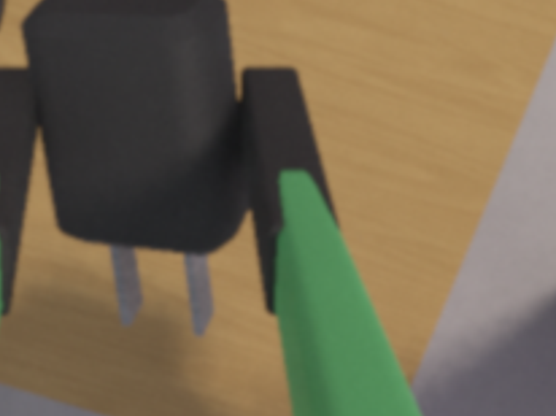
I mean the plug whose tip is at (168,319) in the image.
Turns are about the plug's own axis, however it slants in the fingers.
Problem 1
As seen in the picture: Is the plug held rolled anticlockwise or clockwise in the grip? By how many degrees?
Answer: 21° clockwise
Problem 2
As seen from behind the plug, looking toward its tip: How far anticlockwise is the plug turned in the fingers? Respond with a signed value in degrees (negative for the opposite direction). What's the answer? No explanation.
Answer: -21
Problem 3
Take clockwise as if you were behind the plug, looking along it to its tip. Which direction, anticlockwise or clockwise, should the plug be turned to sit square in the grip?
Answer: Anticlockwise
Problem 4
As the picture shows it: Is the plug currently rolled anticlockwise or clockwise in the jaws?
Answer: Clockwise
